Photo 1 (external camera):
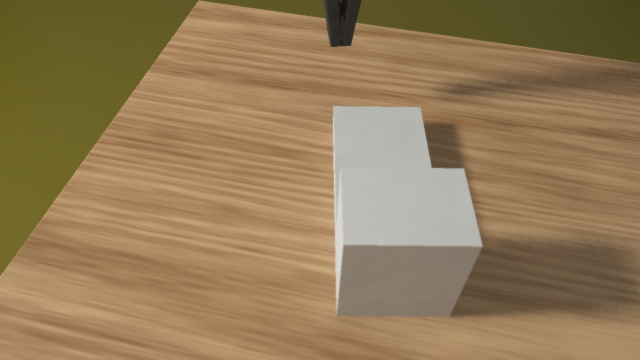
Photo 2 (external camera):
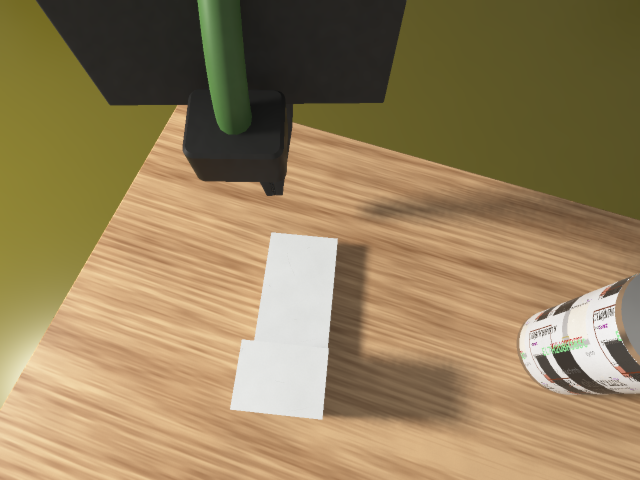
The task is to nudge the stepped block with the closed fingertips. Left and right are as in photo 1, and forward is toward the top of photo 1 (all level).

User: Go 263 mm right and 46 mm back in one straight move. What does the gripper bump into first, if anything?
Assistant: Nothing
